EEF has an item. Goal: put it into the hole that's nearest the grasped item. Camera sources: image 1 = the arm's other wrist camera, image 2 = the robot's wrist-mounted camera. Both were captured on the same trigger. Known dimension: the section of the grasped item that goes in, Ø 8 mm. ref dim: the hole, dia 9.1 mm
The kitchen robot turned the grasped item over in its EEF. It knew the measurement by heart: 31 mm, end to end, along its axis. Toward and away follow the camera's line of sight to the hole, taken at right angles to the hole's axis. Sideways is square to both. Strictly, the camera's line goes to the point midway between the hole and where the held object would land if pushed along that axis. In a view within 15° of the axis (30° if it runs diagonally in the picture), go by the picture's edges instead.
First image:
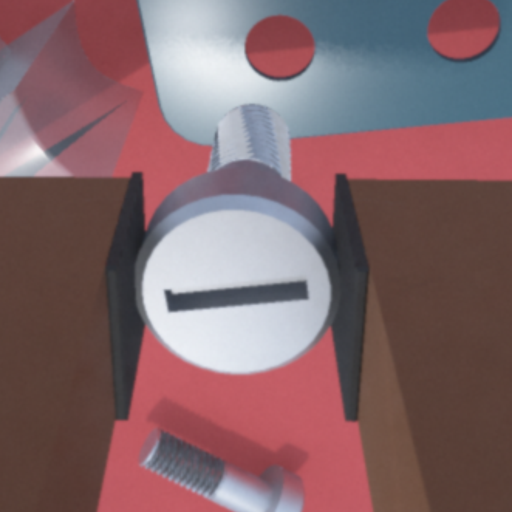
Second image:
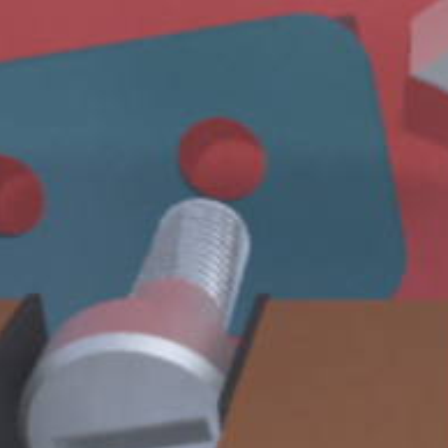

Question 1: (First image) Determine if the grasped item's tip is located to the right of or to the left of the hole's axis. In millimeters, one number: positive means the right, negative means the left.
-2.1

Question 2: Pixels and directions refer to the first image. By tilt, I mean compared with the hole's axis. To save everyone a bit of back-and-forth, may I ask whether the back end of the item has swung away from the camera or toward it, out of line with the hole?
Toward

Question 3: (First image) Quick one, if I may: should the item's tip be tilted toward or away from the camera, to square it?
Toward

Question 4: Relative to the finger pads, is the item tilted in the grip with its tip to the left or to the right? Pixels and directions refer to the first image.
Right
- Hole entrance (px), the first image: x=279, y=48
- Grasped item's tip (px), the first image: x=252, y=138
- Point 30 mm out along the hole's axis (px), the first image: x=270, y=163
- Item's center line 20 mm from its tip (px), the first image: x=243, y=224
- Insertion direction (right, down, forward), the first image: [0.05, -0.52, 0.85]
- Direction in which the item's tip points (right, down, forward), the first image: [0.04, -0.42, 0.91]
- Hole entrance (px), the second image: x=220, y=160
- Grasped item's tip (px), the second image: x=204, y=239
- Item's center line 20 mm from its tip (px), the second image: x=163, y=354
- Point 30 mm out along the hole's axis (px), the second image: x=171, y=254
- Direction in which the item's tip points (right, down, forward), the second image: [-0.03, -0.50, 0.86]
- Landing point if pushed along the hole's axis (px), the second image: x=240, y=162
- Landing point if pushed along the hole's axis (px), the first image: x=263, y=46

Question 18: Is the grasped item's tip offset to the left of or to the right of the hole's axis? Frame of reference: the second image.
Right
